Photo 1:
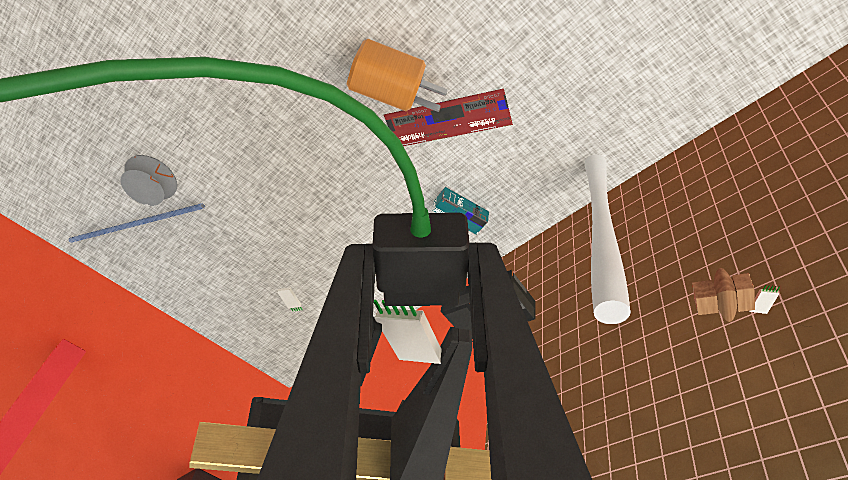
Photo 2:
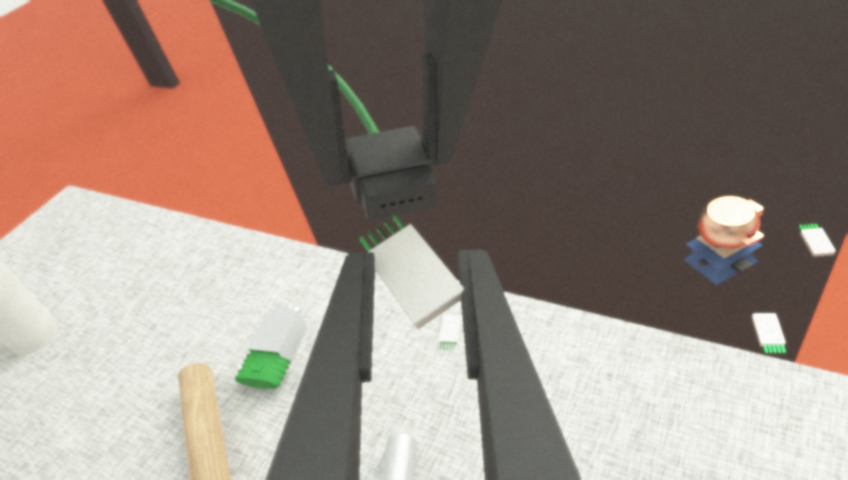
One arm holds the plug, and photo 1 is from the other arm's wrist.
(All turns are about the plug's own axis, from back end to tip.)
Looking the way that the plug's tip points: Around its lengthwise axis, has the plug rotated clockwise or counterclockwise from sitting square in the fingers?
Counterclockwise

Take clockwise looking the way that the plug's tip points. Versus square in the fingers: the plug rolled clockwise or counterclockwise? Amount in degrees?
Counterclockwise, 15°

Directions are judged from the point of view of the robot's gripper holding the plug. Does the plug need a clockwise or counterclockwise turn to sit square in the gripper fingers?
Clockwise
